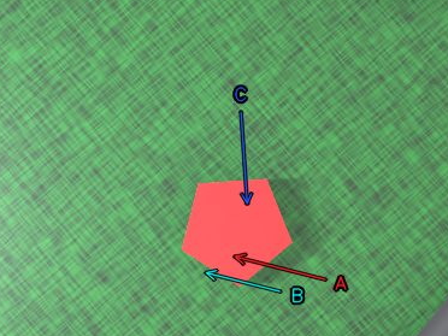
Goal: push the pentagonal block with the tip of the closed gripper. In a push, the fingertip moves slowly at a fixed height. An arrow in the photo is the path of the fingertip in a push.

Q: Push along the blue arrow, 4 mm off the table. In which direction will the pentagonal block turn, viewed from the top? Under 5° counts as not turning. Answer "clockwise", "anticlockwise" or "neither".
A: clockwise

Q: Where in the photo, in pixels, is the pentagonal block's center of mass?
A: (234, 227)

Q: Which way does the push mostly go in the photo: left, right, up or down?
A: down

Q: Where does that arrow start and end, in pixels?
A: From (241, 111) to (247, 203)
